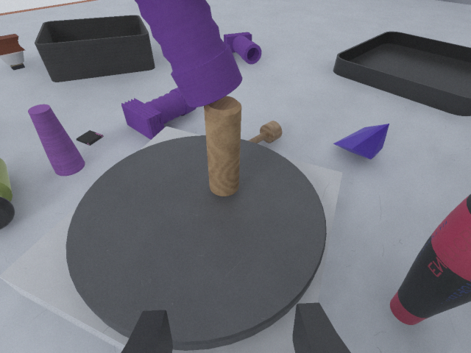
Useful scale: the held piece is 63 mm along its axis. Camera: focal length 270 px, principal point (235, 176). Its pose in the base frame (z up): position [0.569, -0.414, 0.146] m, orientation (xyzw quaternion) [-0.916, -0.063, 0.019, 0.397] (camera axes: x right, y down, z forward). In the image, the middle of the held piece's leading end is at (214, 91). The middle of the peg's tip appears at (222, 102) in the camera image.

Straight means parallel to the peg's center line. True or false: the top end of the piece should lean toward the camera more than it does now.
True

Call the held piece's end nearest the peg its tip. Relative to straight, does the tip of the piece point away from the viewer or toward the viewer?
toward

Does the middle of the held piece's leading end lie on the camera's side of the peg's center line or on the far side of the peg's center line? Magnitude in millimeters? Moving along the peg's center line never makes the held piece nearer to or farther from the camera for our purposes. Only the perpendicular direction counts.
0.3 mm to the camera's side

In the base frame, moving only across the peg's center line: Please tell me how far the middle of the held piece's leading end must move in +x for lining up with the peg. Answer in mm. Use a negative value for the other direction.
+3.3

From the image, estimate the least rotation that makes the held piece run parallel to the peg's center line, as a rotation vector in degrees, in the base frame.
[2, 25, 0]

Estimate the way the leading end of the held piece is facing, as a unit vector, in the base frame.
[0.42, -0.04, -0.91]

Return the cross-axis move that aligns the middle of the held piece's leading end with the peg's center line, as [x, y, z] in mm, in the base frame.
[3.3, 0.9, 0.0]
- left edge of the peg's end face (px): (207, 102)
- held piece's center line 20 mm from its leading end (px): (193, 46)
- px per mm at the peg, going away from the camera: 1.1
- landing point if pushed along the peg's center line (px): (215, 102)
